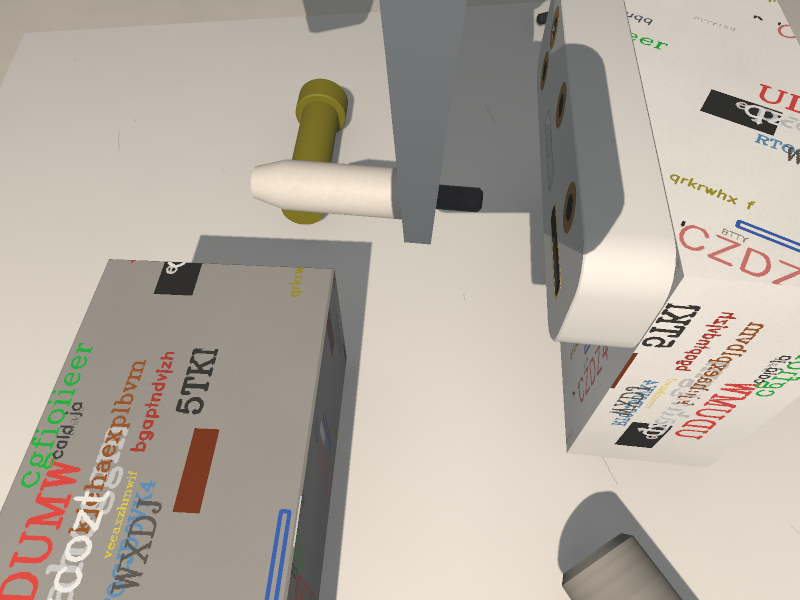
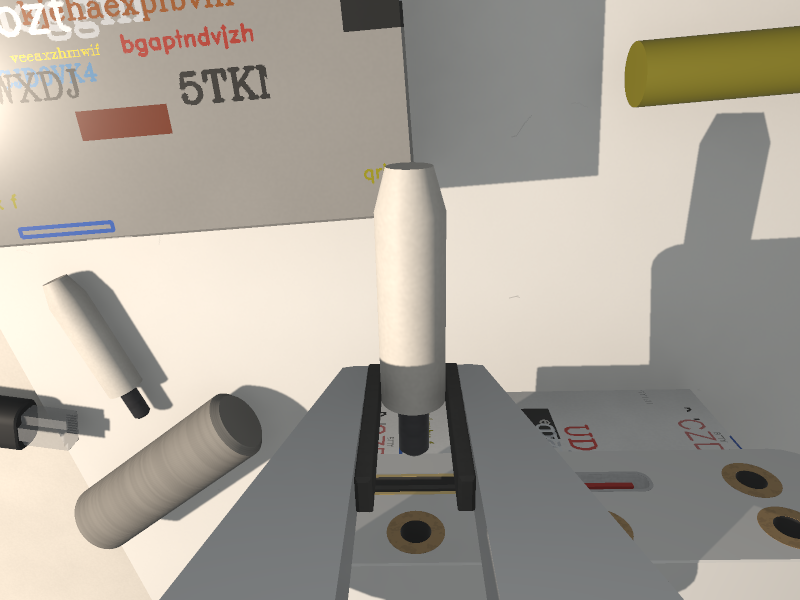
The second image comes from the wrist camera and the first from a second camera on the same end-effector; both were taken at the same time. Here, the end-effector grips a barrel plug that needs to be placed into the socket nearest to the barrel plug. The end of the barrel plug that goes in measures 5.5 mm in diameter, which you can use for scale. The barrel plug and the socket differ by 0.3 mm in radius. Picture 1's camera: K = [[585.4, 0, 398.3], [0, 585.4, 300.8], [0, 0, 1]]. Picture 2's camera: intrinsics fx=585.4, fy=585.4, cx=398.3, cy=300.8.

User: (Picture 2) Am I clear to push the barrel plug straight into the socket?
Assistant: Yes. It's lined up and straight, so slide it straight in.
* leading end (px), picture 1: (482, 200)
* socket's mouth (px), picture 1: (569, 207)
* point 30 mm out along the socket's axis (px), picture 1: (433, 196)
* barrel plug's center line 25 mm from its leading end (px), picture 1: (370, 191)
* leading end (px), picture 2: (414, 449)
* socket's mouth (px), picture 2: (415, 531)
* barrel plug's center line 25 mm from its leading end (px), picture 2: (412, 325)
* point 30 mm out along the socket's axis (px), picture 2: (413, 398)
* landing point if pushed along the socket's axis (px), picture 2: (415, 531)
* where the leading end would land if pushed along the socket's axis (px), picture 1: (569, 207)
